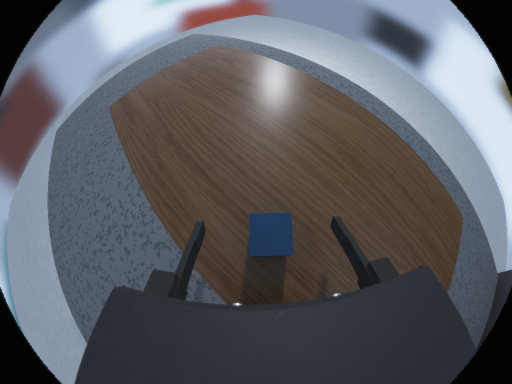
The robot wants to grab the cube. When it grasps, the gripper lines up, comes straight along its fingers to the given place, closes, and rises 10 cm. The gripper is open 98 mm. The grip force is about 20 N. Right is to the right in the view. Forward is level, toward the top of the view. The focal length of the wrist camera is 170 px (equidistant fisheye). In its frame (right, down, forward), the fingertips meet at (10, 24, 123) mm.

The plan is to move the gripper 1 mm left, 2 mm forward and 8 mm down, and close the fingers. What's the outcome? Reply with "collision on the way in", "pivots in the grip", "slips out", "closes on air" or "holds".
holds
